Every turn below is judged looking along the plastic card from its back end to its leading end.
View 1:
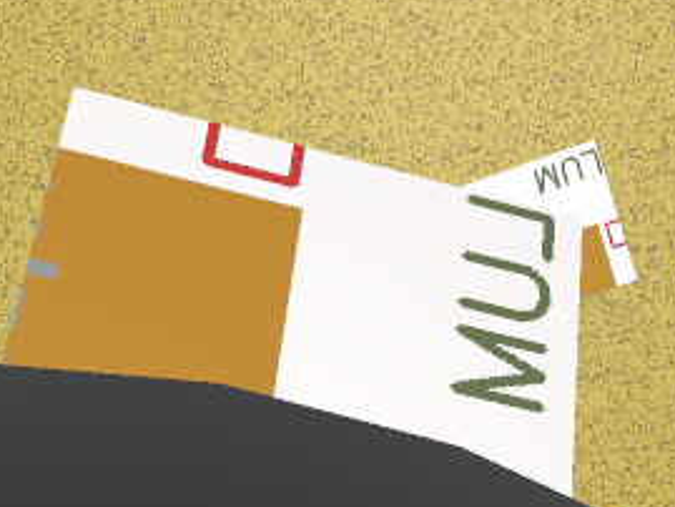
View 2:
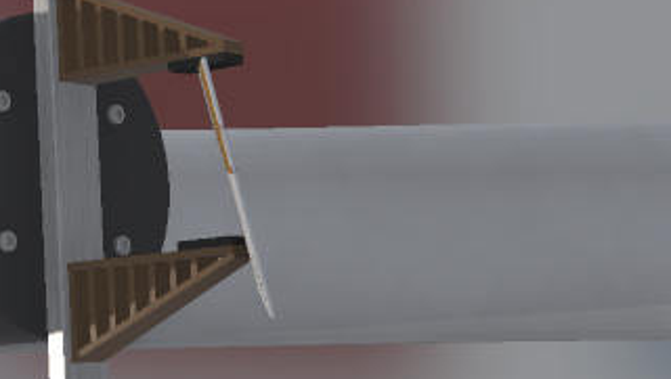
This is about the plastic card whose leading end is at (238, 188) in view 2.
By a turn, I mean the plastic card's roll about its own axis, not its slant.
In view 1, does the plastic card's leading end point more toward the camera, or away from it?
Away

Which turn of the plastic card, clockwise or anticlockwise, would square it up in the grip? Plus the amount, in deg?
Anticlockwise, 12.4°

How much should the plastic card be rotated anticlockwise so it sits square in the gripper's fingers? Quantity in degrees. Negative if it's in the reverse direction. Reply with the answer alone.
12.4
